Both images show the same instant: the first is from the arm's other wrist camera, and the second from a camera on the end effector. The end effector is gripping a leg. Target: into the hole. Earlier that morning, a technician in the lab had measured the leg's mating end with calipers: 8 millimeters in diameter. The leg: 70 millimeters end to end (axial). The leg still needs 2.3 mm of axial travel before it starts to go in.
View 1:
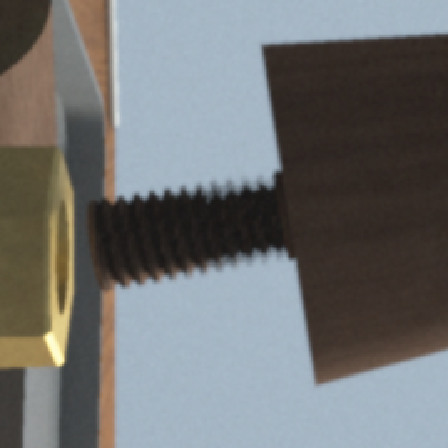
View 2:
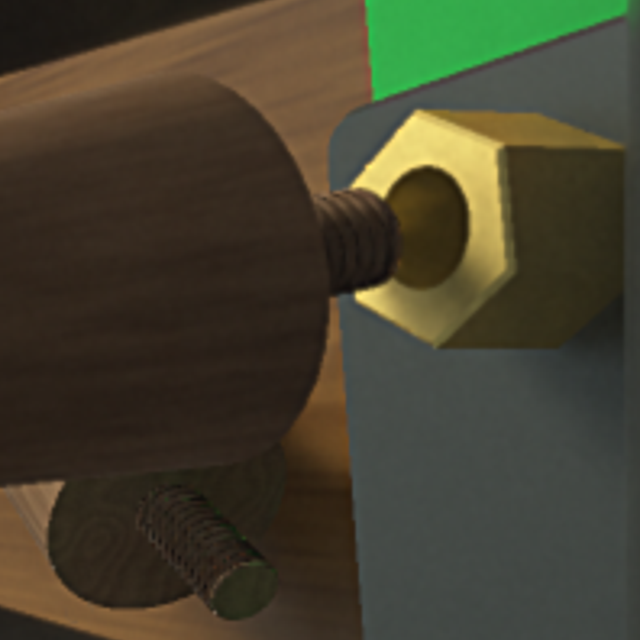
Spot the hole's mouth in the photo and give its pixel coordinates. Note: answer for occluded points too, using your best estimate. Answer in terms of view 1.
[62, 257]
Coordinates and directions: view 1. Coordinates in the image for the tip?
[96, 246]
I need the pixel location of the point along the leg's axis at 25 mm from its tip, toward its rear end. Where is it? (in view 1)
[395, 197]
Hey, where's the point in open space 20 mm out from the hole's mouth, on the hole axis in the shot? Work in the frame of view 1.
[314, 254]
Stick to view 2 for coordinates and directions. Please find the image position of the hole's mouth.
[422, 227]
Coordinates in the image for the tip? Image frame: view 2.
[364, 238]
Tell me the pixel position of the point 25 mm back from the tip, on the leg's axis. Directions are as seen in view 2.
[73, 288]
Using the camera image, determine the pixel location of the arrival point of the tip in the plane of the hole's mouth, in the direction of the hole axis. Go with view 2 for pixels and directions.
[392, 238]
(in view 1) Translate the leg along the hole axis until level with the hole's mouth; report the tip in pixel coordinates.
[66, 246]
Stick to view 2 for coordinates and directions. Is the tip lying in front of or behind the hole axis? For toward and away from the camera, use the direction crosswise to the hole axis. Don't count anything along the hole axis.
behind
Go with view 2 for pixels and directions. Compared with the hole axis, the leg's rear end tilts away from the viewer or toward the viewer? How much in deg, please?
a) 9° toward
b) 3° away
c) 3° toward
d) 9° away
c
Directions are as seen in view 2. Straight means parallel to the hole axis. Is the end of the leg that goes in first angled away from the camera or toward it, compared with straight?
away
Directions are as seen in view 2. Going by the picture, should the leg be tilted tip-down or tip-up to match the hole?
tip-down
